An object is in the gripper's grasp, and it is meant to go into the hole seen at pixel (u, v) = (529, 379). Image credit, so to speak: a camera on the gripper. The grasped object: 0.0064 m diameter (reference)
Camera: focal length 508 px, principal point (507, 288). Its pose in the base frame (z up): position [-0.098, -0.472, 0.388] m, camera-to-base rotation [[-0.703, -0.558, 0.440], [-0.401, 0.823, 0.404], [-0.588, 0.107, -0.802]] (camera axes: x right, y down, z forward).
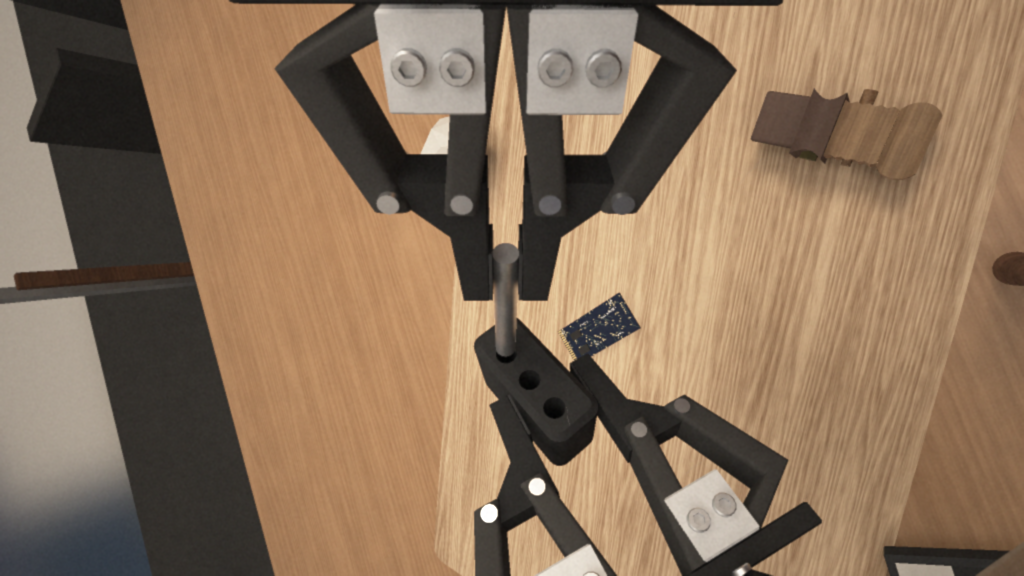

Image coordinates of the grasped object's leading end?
(505, 347)
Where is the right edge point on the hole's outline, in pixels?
(540, 377)
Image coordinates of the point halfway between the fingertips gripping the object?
(505, 284)
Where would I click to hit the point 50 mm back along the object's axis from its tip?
(505, 253)
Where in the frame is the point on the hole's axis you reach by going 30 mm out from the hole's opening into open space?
(522, 335)
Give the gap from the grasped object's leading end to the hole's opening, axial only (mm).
3 mm
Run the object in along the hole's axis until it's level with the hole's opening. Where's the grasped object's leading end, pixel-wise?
(506, 351)
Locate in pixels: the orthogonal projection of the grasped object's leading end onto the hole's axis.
(528, 375)
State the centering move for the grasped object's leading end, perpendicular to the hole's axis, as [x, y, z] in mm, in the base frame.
[-12.3, 1.4, 1.5]
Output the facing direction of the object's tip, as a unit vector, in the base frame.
[0.07, 0.79, -0.61]
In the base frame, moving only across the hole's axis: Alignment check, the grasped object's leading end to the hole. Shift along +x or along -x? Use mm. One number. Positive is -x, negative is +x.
12
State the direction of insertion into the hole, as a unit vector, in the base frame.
[0.00, 0.75, -0.67]
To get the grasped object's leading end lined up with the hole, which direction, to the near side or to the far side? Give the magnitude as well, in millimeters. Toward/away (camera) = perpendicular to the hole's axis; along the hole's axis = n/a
Near side, 11 mm
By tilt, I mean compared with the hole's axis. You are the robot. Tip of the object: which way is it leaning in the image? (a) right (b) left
b
